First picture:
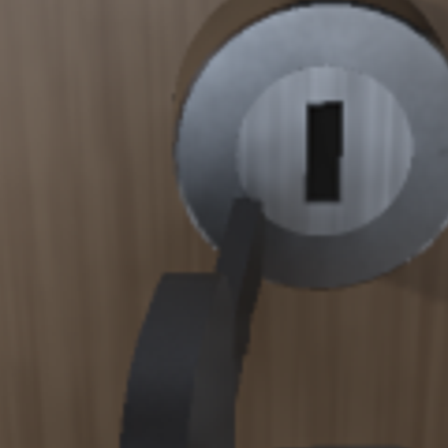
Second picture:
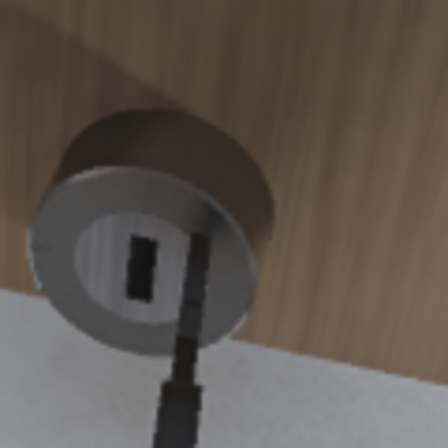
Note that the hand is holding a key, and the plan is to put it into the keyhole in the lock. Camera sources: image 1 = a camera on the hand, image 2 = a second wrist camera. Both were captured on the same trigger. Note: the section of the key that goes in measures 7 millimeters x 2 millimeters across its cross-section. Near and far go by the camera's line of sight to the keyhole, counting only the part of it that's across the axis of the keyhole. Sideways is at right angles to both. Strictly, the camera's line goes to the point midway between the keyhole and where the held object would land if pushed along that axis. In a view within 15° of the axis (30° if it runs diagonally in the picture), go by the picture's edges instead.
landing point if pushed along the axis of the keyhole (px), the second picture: (202, 236)
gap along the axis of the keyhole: 1.2 mm
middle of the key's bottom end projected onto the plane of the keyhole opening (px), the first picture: (251, 223)
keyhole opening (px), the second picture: (141, 269)
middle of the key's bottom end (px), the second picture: (200, 243)
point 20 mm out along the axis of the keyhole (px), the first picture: (348, 254)
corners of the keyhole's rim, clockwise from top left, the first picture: (306, 101), (343, 101), (341, 202), (304, 203)

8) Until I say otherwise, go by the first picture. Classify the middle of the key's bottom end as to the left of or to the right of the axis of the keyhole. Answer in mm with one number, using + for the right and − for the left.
-6.2

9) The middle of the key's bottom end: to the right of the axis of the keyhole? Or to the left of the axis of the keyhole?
left

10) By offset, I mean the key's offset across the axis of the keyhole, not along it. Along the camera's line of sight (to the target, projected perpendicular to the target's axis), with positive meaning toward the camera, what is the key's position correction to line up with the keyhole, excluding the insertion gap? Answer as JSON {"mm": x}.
{"mm": 4.5}
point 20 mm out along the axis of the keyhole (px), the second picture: (89, 401)
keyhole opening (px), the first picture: (324, 153)

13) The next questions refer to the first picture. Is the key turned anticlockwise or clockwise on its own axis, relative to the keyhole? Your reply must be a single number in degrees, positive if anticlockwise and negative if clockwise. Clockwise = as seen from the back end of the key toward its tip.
0
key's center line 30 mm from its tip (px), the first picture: (205, 422)
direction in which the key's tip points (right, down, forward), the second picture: [0.00, -0.68, 0.73]
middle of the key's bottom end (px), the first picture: (251, 229)
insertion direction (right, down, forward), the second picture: [0.12, -0.67, 0.73]
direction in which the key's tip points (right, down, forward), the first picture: [0.12, -0.48, 0.87]
